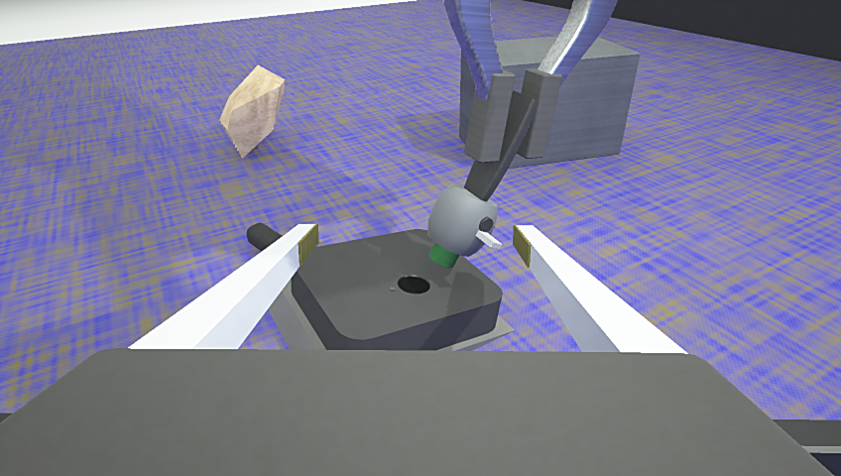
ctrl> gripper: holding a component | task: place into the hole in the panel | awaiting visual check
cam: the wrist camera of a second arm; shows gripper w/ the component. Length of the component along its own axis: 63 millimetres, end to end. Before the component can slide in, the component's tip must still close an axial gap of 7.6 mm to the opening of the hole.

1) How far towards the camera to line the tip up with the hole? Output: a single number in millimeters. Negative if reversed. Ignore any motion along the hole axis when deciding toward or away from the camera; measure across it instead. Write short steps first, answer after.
Tip at (440, 261), hole at (413, 284)
Gap along the axis ≈ 7.6 mm
Pushed straight in, it lands at (438, 278)
Its miss has a component of 8.7 px farther from the camera
Scale that way ≈ 1.51 px/mm
Offset = 8.7 / 1.51 = 5.8 mm
=> 5.8

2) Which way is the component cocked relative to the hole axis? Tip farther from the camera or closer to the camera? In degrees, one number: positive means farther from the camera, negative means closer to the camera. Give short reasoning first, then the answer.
If it were straight, the component would be seen about 60° from end-on
It's seen about 73° from end-on
Its tail end leans 73 - 60 = 13° farther from the camera, so its tip points closer to the camera
=> -13

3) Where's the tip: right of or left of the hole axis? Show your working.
Tip at (440, 261), hole at (413, 284)
Gap along the axis ≈ 7.6 mm
Pushed straight in, it lands at (438, 278)
Its miss has a component of 23.3 px right
Scale that way ≈ 2.77 px/mm
Offset = 23.3 / 2.77 = 8.4 mm
=> right

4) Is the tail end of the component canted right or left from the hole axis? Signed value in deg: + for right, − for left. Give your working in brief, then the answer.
Tip at (440, 261)
50 mm back along its center line: (506, 133)
If it were straight, that would be at (461, 124)
The difference has a component of 48.4 px right
At about 3.1 px/mm, that's 48.4 / 3.1 = 15.6 mm
Its tail end leans asin(15.6 / 50) = 18° that way, so its tip points left
=> 18
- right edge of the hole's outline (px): (429, 286)
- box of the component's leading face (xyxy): [429, 254, 452, 268]
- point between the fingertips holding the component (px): (504, 155)
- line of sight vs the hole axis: 57°
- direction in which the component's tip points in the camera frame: [-0.43, 0.86, 0.27]
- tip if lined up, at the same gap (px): (416, 266)
